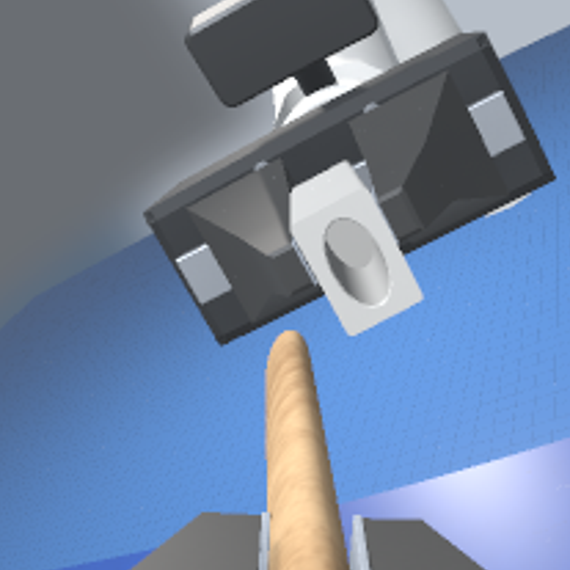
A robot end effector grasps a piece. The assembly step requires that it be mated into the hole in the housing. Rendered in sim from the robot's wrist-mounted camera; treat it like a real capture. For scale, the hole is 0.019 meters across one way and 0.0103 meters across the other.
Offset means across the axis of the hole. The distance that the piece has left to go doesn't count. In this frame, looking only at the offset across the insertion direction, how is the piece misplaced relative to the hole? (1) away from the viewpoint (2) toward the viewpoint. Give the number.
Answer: 1
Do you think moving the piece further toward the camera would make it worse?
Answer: No
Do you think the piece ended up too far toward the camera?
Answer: No
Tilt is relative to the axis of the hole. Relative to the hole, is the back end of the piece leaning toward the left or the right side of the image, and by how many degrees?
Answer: Toward the right side, 2 degrees
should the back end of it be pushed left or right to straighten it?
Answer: left
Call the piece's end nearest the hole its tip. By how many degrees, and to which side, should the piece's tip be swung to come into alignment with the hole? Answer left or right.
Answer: 2 degrees, right
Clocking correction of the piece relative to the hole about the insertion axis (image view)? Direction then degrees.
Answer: CCW 32 deg
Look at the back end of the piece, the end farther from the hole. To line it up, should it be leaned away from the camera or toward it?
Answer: Away
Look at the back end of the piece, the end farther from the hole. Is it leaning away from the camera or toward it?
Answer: Toward it
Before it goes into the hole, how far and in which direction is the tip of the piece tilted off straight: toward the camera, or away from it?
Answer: 2° away from the camera
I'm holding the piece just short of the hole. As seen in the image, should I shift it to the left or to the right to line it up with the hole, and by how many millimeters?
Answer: To the right, 16 mm
